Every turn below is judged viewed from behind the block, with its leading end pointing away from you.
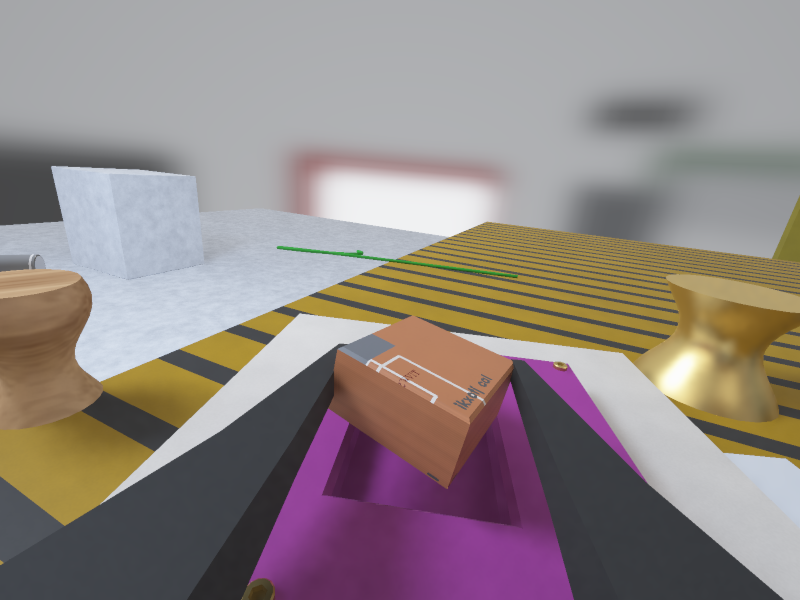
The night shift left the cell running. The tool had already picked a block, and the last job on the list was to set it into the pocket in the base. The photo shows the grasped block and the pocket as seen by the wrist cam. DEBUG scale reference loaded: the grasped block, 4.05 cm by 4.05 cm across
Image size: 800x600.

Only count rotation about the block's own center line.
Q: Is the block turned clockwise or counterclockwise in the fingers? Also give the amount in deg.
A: Clockwise, 26°
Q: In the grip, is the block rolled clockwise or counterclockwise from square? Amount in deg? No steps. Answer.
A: Clockwise, 26°
